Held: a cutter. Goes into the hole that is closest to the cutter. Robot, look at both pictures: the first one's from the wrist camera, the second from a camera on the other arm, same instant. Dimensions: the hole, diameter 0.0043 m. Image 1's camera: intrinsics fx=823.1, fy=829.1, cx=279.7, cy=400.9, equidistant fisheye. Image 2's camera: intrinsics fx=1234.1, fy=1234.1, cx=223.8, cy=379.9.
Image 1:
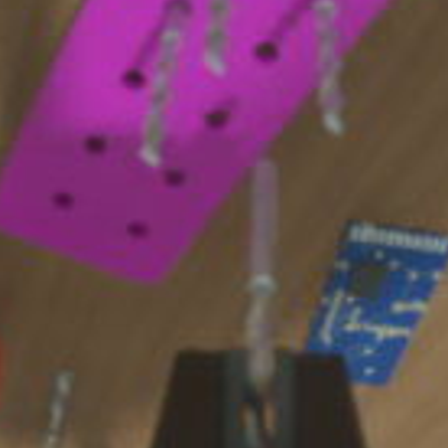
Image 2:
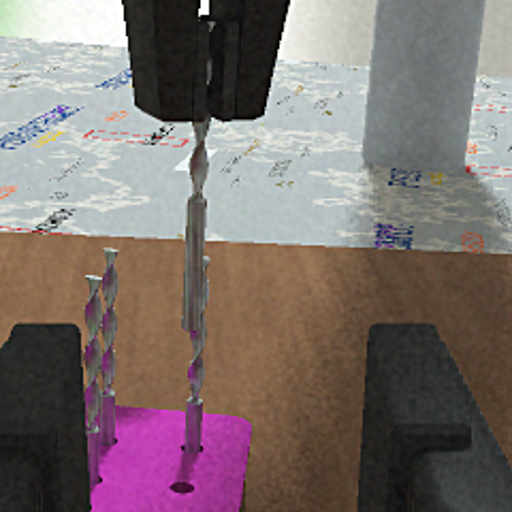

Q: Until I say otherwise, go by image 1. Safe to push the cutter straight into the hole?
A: Yes. It's lined up and straight, so guide it straight in.
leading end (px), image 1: x=264, y=166
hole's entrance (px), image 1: x=266, y=52
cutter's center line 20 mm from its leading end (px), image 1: x=261, y=276
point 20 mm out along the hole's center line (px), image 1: x=263, y=127
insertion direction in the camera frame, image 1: [0.00, -0.84, 0.55]
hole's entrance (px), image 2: x=182, y=487
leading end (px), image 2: x=190, y=329
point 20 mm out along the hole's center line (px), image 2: x=187, y=380
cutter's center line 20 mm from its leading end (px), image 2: x=196, y=209
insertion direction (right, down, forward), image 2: [-0.06, 0.92, 0.38]
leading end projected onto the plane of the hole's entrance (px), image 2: x=182, y=486
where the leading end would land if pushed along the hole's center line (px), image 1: x=267, y=51
